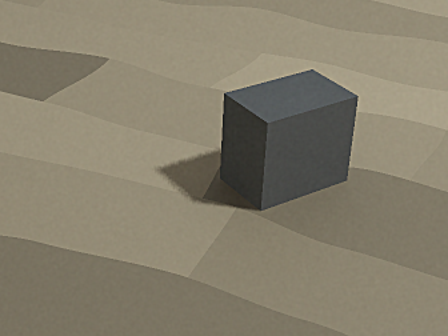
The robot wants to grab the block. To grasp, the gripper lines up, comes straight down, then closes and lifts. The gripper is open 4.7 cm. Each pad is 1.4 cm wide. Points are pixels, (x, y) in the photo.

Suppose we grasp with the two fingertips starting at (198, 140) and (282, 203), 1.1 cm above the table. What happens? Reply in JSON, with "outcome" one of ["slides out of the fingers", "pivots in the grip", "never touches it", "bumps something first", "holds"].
{"outcome": "holds"}
